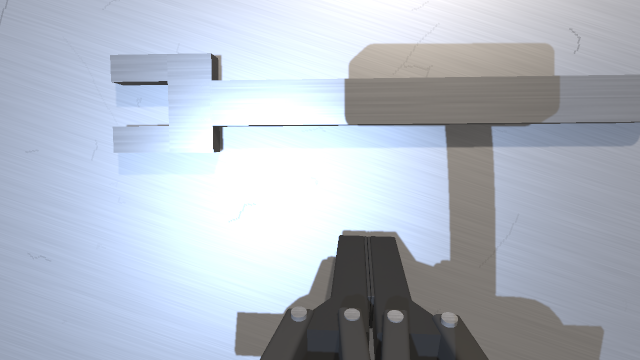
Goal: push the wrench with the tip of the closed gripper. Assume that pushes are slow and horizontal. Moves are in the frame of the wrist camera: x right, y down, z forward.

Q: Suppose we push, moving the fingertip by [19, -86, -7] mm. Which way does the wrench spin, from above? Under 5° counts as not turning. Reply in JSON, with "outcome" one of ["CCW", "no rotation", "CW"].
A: {"outcome": "CCW"}

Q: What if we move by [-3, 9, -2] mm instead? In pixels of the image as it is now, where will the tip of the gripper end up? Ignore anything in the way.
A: [358, 275]
